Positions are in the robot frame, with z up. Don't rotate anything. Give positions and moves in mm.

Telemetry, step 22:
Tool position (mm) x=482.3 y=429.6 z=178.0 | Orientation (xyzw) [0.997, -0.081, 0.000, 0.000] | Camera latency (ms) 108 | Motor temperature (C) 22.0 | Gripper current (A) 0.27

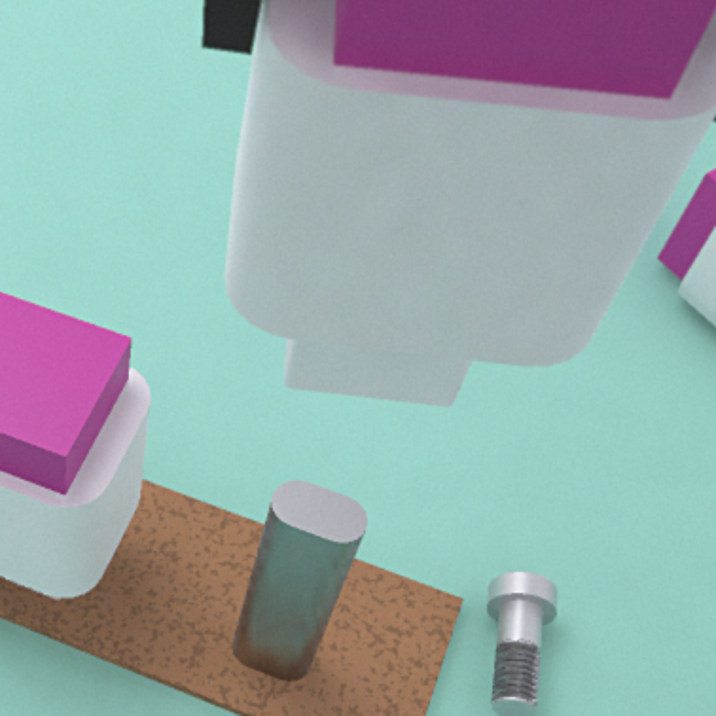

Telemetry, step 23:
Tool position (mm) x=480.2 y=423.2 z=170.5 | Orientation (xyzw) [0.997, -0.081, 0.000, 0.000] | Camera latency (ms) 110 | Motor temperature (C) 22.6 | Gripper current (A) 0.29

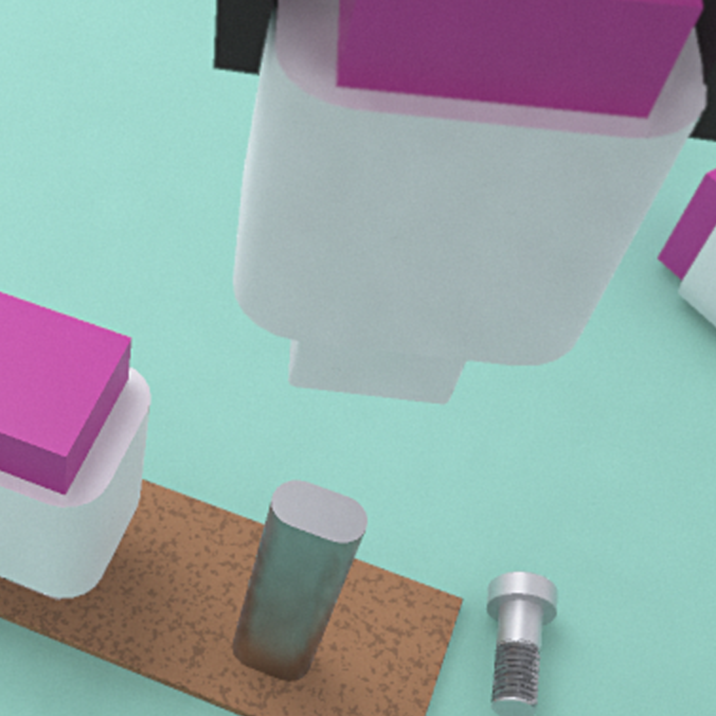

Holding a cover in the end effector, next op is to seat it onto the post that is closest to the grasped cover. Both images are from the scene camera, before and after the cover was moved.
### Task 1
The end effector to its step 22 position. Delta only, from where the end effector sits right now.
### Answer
x=2.1 y=6.4 z=7.5
